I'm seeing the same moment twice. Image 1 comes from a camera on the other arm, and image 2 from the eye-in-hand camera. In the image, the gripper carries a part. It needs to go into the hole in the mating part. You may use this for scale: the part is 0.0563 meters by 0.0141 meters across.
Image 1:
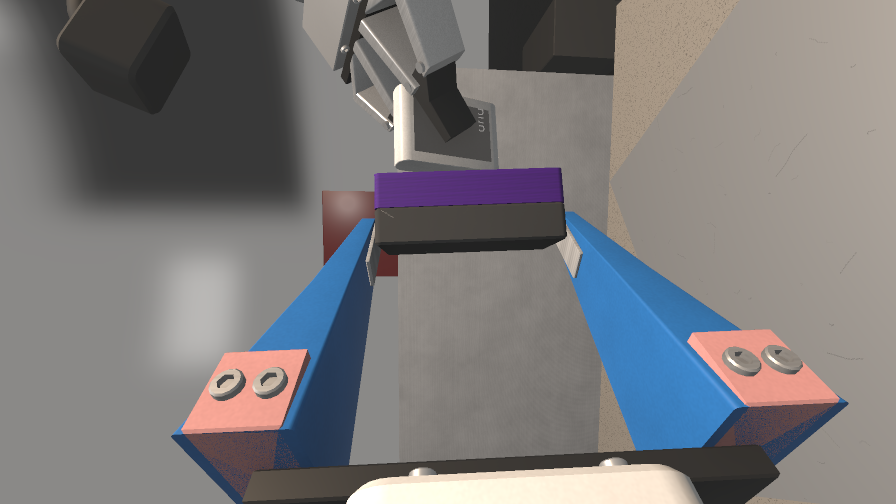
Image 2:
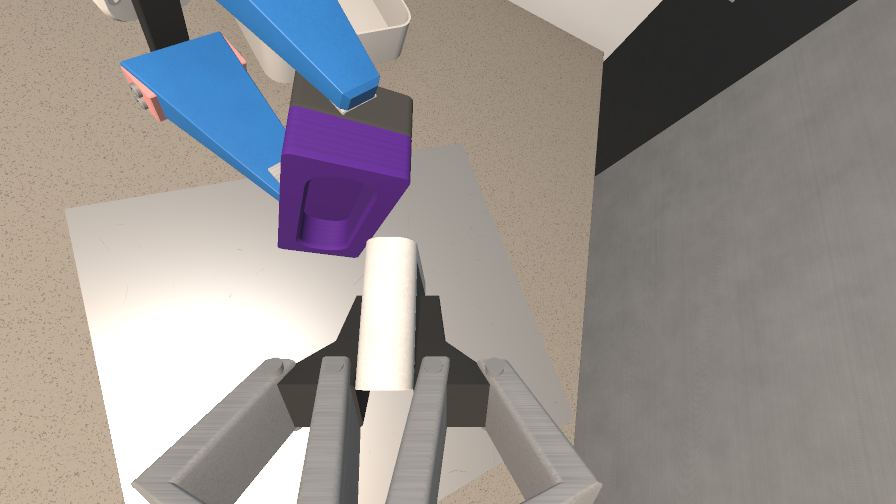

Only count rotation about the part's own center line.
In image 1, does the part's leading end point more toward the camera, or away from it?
Toward
